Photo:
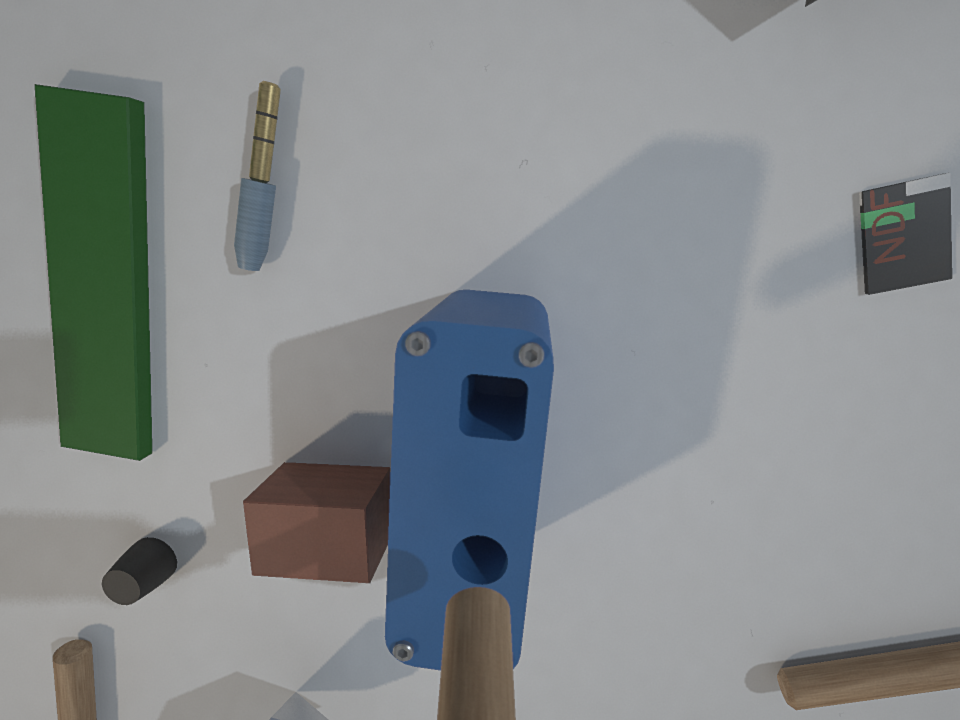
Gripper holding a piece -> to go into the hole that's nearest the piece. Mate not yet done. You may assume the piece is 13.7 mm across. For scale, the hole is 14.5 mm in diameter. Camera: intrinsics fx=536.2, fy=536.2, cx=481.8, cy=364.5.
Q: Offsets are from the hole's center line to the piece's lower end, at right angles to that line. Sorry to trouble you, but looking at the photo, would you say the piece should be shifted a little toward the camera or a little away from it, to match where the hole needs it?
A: away

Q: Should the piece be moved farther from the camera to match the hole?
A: Yes

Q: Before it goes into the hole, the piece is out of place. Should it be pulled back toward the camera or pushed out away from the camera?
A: Pushed out

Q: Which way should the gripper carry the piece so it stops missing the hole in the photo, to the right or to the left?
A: It should carry it to the left.

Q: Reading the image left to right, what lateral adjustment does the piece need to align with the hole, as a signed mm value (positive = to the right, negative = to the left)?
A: -1 mm

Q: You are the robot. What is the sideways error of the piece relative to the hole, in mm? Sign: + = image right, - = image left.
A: +1 mm

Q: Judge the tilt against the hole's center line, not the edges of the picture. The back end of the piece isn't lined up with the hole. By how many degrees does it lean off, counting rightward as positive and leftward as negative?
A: +6°

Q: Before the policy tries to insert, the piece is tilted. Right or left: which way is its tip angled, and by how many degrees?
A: Left, 6 degrees

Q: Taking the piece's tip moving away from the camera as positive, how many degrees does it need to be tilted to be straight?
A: 8°

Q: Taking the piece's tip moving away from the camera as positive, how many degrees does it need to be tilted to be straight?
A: 8°

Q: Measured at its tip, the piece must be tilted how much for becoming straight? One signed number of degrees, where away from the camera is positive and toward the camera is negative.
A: +8°
